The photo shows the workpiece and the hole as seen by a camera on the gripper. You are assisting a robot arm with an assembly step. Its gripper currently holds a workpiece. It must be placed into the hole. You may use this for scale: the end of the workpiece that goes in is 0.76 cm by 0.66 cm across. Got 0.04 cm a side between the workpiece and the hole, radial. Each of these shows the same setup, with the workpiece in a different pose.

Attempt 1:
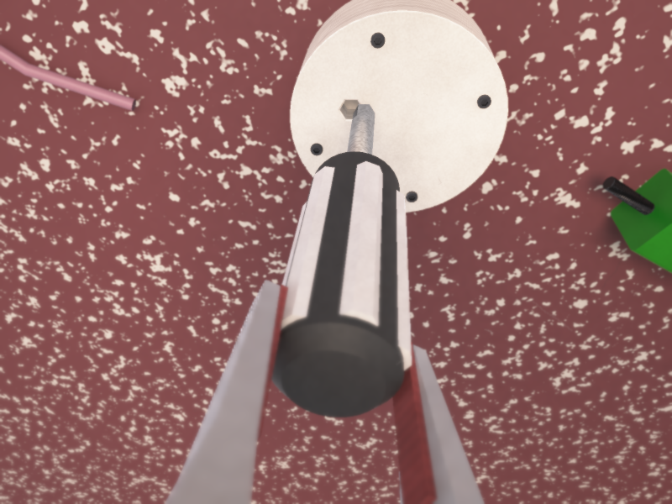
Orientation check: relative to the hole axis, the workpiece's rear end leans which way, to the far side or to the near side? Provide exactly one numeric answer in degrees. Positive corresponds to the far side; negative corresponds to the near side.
-2.6
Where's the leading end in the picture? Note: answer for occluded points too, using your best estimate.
(364, 112)

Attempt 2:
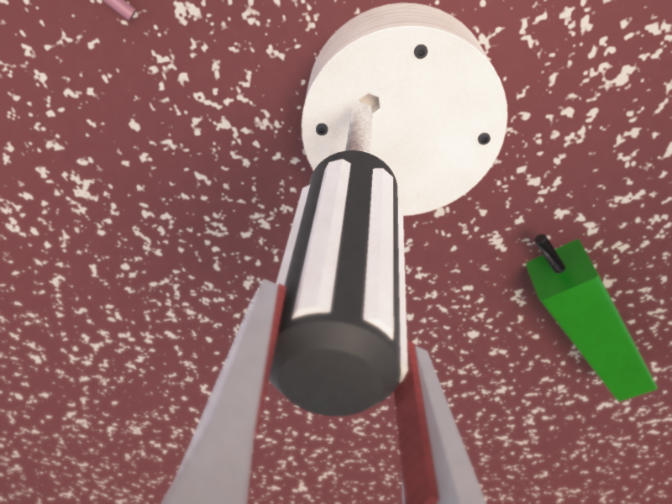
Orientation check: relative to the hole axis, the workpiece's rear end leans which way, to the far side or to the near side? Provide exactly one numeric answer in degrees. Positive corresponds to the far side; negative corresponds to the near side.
-2.2
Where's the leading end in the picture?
(362, 112)

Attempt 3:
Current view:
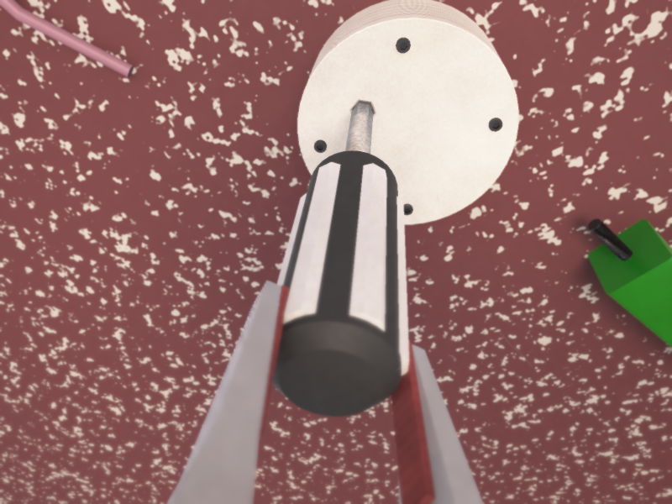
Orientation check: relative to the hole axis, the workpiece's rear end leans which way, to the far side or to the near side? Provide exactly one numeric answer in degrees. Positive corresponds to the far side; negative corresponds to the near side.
0.0
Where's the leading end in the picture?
(362, 112)

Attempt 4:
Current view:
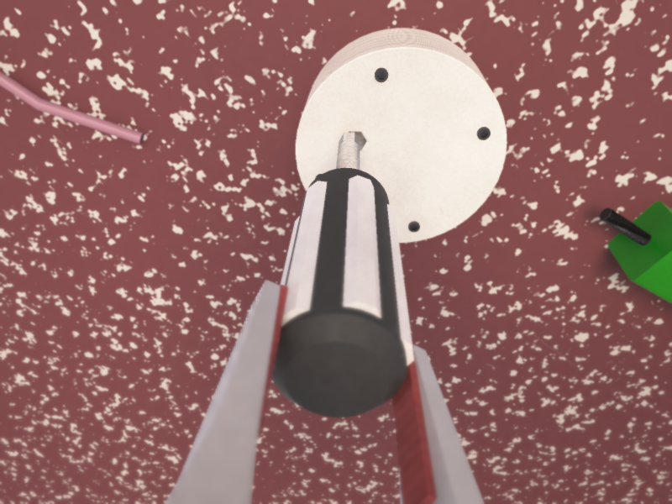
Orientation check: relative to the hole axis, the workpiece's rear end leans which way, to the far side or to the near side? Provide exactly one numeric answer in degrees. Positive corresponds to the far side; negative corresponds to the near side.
-3.4
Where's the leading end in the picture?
(349, 141)

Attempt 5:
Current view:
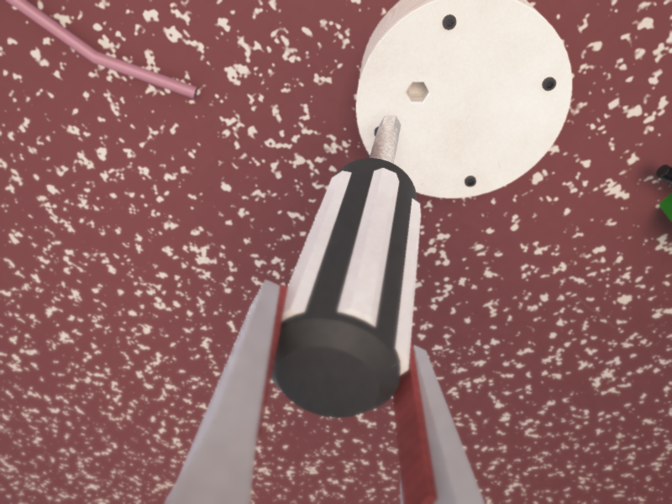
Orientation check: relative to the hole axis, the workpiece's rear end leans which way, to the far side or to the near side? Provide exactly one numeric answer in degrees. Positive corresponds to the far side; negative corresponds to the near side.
-2.5
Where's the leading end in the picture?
(390, 123)

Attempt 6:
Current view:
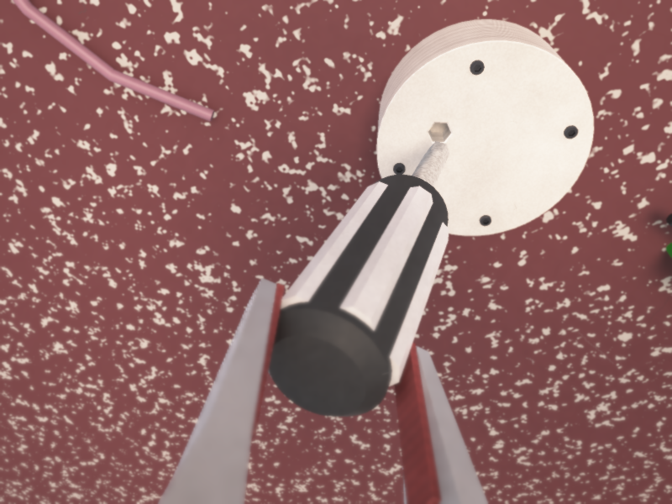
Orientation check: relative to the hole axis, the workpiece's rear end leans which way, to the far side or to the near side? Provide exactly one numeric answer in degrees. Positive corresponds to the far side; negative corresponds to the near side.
-9.4
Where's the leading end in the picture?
(439, 150)

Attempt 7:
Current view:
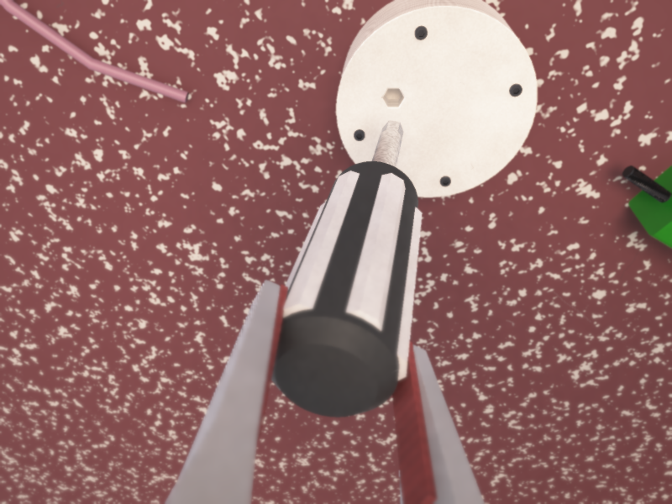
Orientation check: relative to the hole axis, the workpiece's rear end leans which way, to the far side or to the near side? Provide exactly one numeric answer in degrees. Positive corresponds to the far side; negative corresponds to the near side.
-3.4
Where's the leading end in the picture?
(393, 129)

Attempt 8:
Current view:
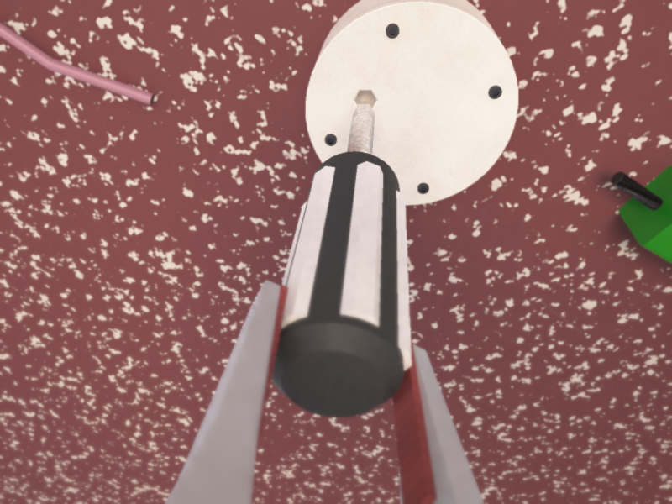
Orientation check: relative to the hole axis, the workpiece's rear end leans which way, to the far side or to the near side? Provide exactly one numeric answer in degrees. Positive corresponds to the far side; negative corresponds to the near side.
0.0
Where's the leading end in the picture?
(364, 112)
